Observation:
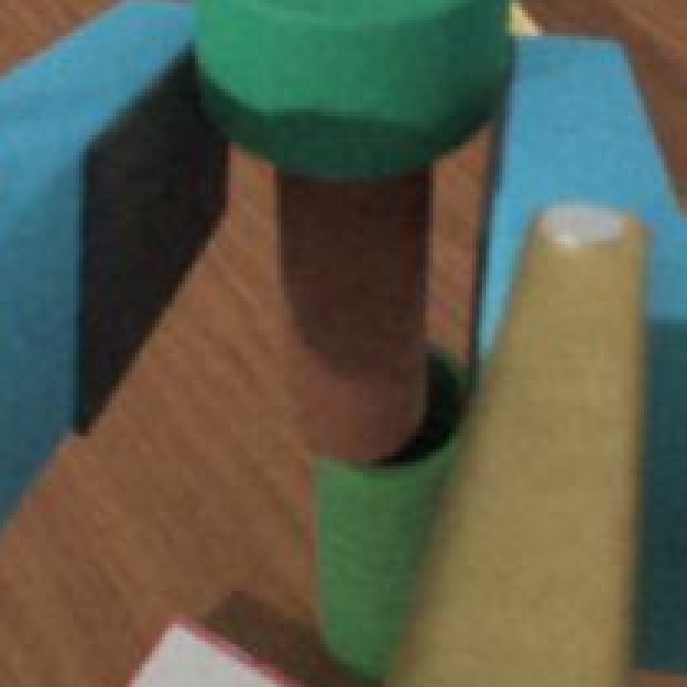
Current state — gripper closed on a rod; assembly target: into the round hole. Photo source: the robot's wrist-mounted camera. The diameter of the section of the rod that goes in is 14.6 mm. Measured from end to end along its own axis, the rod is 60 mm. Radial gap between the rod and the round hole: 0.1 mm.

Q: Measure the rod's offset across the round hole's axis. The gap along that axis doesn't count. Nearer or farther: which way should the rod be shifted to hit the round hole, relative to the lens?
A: Farther

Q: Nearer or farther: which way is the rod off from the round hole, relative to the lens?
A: Nearer

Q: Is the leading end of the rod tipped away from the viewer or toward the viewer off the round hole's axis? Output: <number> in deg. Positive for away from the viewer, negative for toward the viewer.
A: 0

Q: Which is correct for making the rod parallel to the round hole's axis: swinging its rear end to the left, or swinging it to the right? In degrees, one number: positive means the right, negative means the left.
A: 0

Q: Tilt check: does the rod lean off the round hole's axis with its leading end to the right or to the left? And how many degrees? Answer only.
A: 0°
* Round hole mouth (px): (395, 402)
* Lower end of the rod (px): (355, 399)
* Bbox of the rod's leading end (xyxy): [285, 341, 424, 464]
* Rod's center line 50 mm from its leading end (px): (354, 20)
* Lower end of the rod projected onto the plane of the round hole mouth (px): (355, 409)
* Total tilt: 0°
